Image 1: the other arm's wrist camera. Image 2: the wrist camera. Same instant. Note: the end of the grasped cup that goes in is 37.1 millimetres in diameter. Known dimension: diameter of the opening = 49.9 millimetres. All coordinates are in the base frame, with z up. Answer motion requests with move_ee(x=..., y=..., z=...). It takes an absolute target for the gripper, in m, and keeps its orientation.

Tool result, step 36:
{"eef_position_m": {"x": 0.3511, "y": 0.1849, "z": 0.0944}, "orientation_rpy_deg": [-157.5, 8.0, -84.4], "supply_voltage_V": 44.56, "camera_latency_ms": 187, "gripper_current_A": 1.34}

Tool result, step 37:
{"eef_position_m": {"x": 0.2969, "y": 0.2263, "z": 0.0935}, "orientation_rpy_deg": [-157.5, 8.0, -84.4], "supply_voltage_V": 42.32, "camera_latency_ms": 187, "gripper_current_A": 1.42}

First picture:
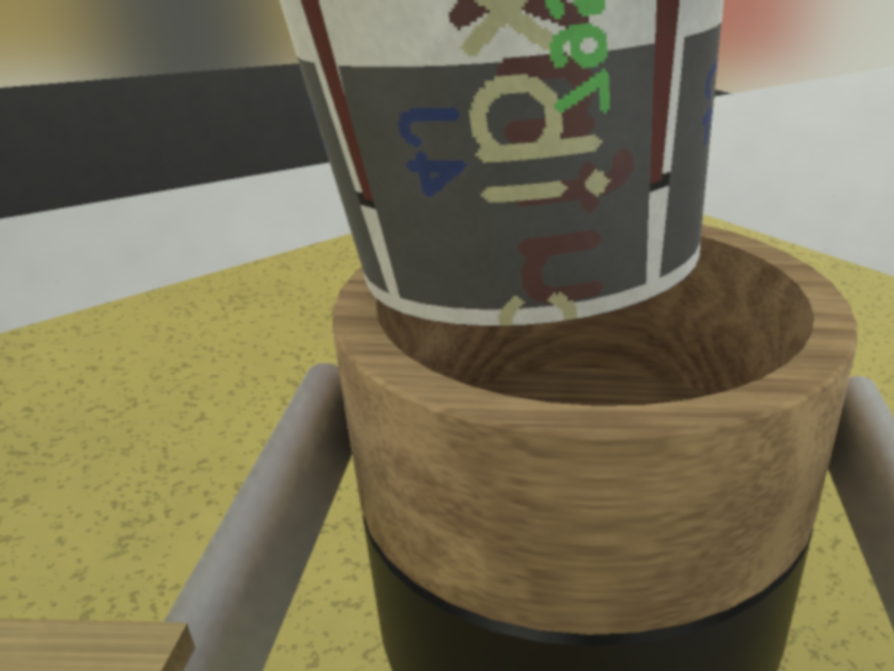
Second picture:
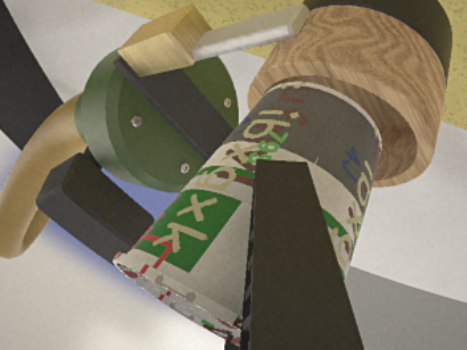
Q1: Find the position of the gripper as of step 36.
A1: {"x": 0.3511, "y": 0.1849, "z": 0.0944}
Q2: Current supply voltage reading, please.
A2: 42.32 V
